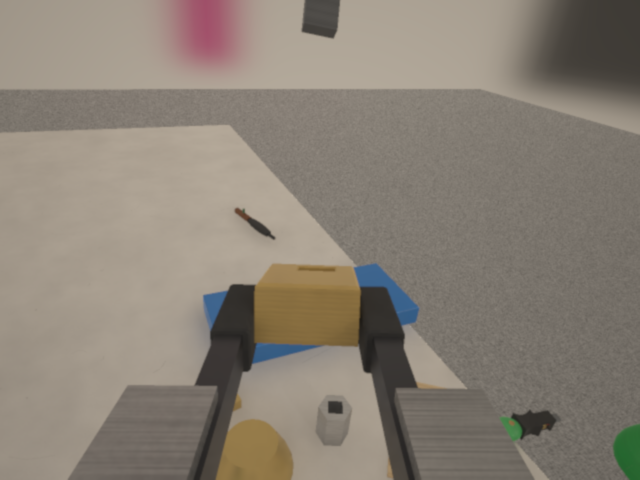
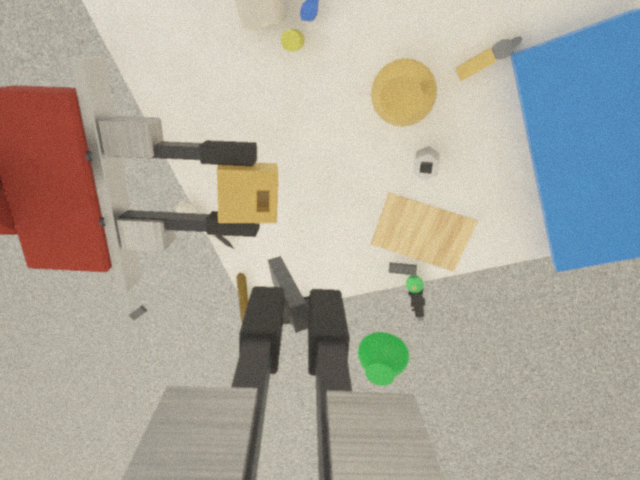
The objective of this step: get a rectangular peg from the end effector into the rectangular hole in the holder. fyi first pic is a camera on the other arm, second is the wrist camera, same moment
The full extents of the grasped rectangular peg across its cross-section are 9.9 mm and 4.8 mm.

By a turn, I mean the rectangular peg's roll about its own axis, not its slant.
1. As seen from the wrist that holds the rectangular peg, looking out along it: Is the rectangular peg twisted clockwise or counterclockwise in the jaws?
counterclockwise

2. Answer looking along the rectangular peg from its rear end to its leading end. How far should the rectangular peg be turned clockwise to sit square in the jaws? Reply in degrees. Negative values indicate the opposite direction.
11

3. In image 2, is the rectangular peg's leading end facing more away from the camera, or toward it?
away

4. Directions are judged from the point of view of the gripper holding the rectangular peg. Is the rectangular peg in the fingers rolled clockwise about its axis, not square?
no
